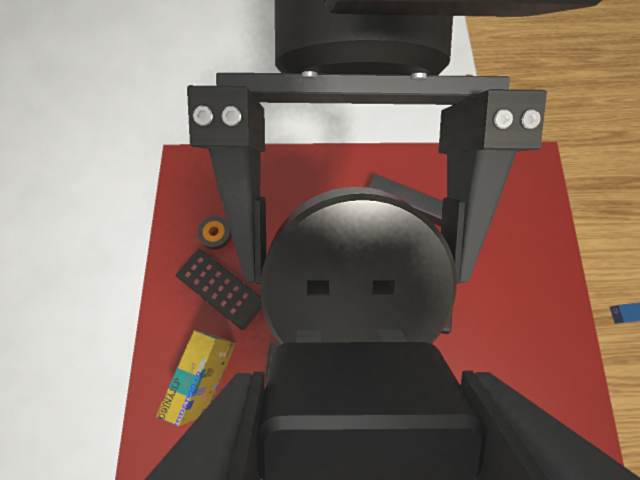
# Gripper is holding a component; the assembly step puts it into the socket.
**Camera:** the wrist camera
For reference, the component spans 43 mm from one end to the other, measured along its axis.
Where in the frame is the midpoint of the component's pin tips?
x=349, y=335

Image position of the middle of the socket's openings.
x=351, y=287

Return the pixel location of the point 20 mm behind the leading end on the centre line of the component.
x=357, y=379

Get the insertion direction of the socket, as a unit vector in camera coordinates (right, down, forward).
[-0.02, -0.26, 0.97]

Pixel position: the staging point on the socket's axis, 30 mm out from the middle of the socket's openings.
x=362, y=331

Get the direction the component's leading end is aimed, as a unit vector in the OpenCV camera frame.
[-0.02, -0.25, 0.97]

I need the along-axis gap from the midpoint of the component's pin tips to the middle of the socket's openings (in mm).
25.4

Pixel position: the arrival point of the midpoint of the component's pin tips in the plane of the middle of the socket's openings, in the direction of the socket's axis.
x=341, y=298

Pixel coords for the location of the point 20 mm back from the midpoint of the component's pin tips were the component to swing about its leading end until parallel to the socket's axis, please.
x=357, y=379

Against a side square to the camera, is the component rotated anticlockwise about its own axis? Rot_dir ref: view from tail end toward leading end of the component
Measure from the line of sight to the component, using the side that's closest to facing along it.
No

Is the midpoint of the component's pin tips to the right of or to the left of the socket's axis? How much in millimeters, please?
3.7 mm left

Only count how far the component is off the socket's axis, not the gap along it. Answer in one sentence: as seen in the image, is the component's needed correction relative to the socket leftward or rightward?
Its needed correction is rightward.

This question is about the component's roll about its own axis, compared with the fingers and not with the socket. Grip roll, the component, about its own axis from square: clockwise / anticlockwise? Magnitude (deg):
0°

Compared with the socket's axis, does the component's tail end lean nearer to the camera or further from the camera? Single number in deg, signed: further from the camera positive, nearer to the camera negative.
0

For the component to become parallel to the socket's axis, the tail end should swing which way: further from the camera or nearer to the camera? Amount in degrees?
0°

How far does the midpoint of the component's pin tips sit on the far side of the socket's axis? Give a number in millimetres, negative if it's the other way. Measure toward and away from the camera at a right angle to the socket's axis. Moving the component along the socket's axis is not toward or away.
2.9

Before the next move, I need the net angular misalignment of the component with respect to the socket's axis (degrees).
0
